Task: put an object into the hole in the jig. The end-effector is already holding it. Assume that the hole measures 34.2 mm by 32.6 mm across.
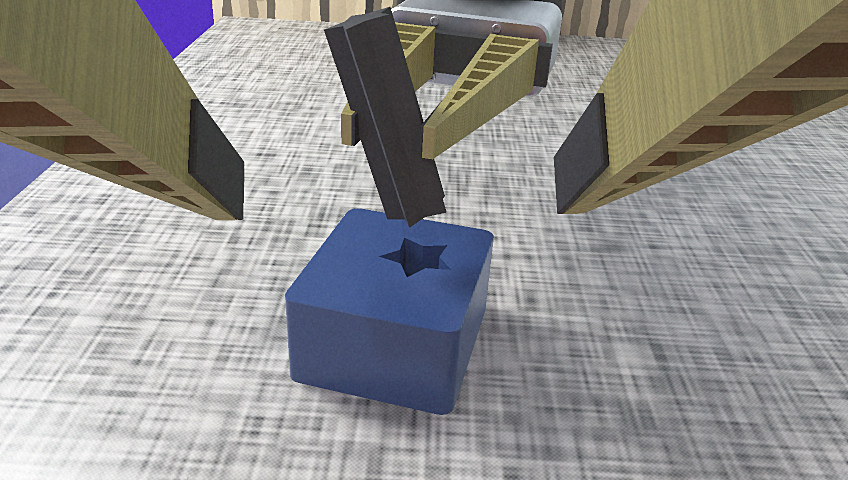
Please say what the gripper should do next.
Swing the object's upper end 18° right and 3° closer to the camera, pivoting on its lower end. Shift the object 5.3 mm farther from the camera. Then guide it straight in.
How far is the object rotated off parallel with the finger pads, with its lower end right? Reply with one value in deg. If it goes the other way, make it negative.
18
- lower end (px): (419, 210)
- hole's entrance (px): (417, 256)
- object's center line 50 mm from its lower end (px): (385, 101)
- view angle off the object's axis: 66°
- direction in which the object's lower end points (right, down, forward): [0.27, 0.85, 0.45]
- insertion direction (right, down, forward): [-0.04, 0.86, 0.51]
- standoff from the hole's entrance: 26.7 mm
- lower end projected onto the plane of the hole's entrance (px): (416, 263)
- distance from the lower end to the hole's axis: 5.3 mm
